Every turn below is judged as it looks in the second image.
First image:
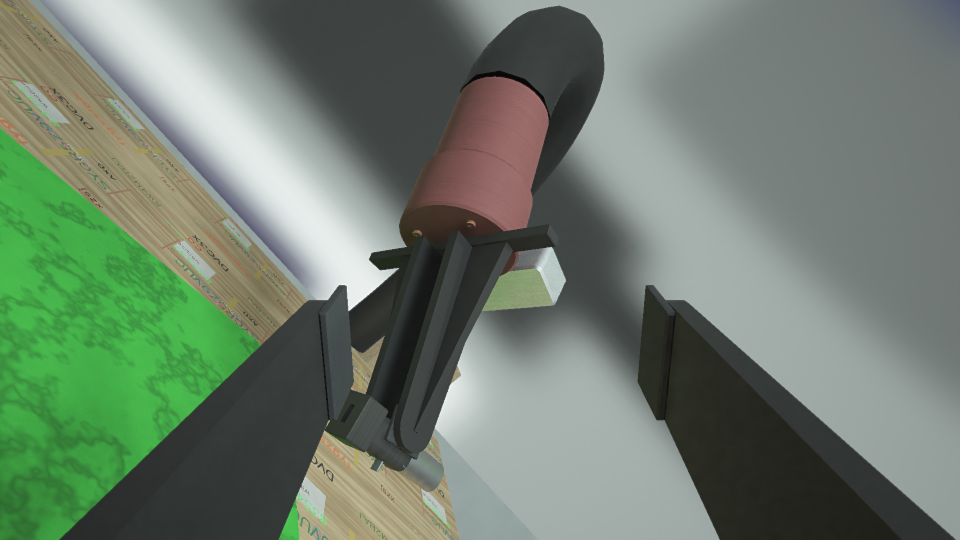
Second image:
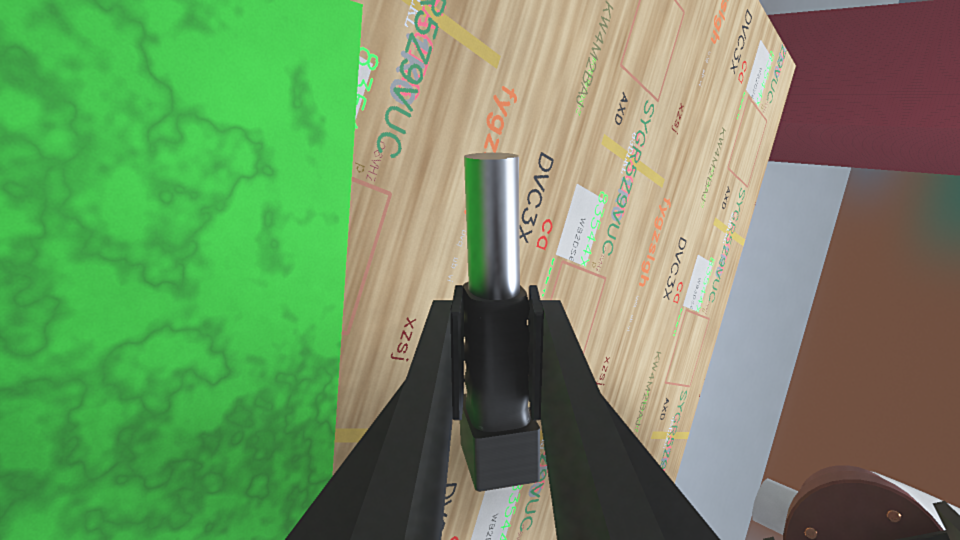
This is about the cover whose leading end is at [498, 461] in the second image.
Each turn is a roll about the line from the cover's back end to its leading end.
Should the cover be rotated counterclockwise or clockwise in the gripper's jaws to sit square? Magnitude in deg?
Clockwise, 13°
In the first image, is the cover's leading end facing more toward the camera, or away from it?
Toward
